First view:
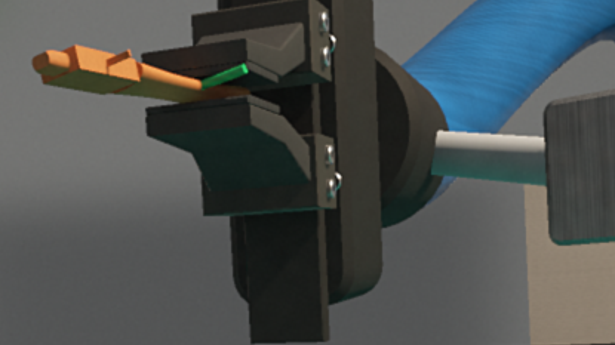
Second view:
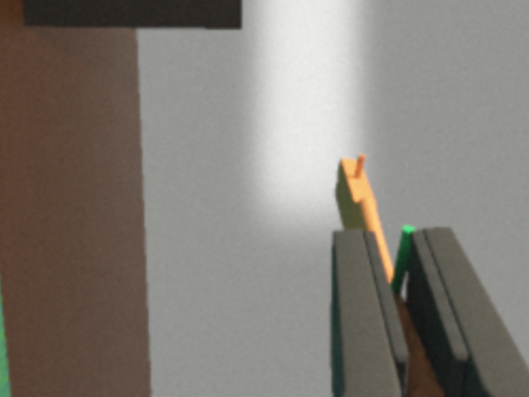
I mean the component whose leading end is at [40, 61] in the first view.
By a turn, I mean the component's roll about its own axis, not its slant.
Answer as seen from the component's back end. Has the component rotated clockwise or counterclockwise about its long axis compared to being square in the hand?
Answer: Clockwise
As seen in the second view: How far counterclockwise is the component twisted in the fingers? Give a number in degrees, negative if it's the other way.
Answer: -10.6
